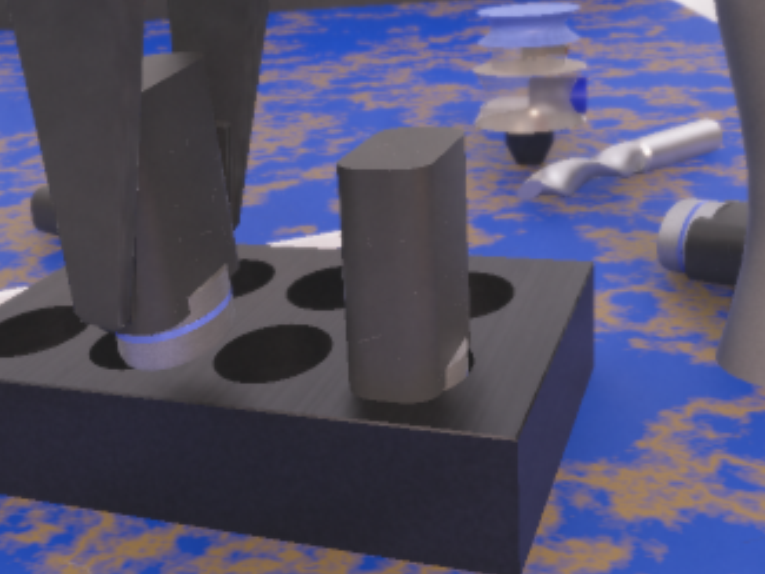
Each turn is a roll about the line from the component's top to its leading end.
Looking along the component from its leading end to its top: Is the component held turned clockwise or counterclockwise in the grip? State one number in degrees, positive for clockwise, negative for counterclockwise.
0

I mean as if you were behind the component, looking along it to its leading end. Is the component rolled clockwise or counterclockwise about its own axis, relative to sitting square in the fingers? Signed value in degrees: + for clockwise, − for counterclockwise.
0
